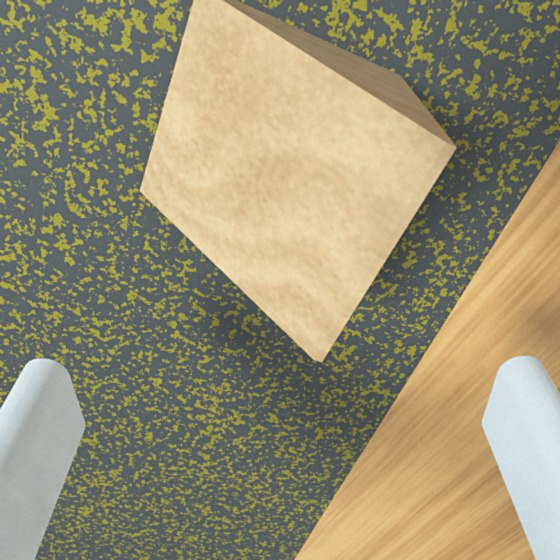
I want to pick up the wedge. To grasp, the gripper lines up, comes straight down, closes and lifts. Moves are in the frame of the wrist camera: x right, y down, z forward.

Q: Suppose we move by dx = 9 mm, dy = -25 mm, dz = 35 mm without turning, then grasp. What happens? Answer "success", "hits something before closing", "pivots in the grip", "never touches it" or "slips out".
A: slips out

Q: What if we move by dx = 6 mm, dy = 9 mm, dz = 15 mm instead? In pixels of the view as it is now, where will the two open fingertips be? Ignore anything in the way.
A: (126, 422) and (488, 421)

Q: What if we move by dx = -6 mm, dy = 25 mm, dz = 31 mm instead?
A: (100, 465) and (419, 463)

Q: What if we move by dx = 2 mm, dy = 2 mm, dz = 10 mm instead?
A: (100, 397) and (478, 396)
